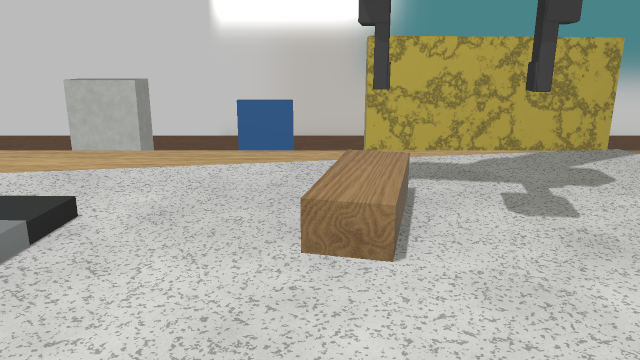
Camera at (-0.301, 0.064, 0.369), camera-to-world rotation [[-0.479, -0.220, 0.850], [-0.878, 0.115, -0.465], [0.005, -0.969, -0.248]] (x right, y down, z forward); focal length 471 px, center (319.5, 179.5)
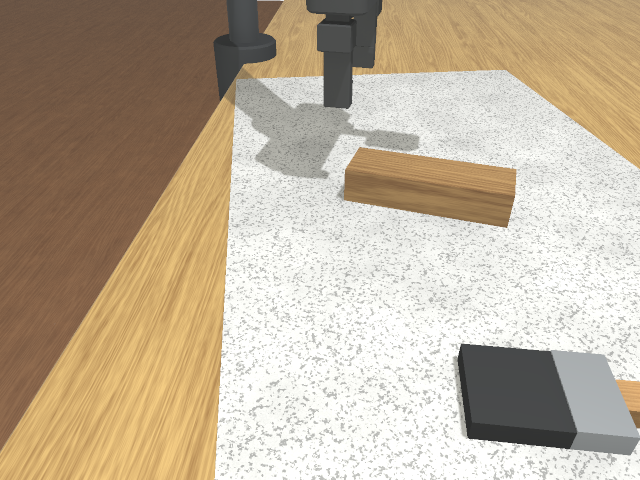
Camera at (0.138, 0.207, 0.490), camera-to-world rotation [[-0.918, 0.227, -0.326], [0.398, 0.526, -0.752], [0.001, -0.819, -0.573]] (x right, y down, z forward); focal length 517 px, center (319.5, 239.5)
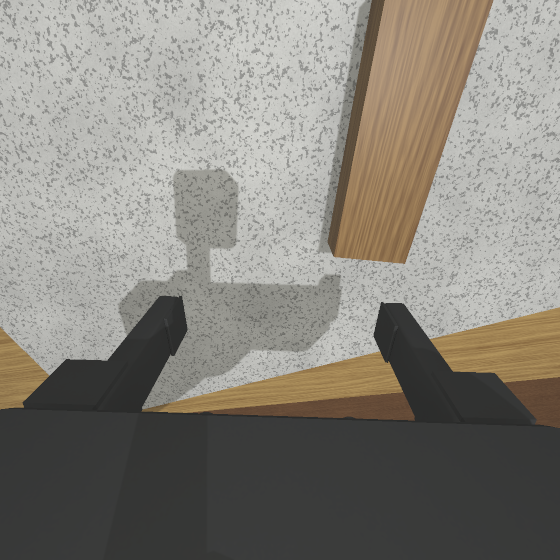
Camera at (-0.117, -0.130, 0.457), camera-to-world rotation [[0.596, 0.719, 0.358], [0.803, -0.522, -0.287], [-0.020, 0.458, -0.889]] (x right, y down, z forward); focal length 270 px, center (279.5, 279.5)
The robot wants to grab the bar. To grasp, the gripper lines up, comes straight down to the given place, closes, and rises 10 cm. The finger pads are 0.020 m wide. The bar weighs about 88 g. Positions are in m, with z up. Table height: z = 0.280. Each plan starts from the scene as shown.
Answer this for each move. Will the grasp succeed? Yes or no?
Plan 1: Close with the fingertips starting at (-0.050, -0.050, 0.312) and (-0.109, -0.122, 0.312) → No
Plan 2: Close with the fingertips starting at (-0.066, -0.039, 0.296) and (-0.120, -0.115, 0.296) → Yes
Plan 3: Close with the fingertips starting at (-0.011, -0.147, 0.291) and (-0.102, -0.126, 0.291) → No
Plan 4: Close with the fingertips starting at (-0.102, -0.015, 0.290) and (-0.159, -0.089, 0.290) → Yes
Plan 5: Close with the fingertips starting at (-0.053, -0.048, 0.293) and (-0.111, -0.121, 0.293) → Yes
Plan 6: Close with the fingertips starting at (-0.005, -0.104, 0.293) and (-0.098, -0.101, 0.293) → No
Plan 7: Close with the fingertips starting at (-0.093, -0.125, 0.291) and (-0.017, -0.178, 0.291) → No
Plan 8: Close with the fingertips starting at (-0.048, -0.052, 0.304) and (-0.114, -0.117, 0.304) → Yes
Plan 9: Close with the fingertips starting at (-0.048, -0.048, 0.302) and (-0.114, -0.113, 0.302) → Yes
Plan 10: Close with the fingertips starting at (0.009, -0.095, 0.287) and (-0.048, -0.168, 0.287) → No
